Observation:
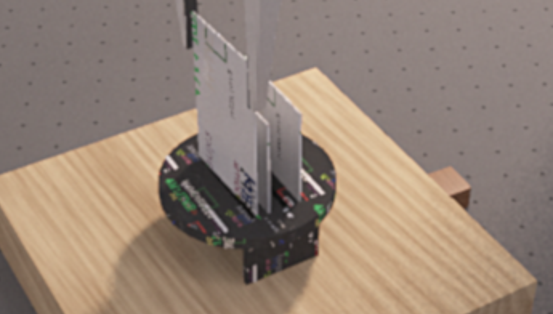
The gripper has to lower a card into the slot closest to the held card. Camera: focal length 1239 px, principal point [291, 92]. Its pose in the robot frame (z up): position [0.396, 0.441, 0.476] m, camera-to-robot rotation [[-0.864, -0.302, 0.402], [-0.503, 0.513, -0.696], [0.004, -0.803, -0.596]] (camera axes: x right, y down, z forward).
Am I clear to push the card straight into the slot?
No. Twist the card 3° clockwise, as seen from its tail end. Then push it straight in.
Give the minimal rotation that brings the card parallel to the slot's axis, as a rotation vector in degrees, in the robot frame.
[0, 0, 0]
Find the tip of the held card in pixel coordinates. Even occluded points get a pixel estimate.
[227, 184]
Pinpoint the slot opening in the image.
[226, 184]
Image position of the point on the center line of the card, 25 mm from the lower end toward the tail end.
[226, 144]
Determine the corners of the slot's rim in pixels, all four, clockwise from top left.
[198, 154], [203, 152], [257, 216], [252, 218]
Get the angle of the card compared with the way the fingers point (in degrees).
0
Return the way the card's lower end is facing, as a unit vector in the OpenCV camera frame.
[0.00, 0.80, 0.60]
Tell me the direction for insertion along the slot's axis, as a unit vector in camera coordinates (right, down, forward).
[0.00, 0.80, 0.60]
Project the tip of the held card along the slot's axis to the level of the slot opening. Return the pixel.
[227, 184]
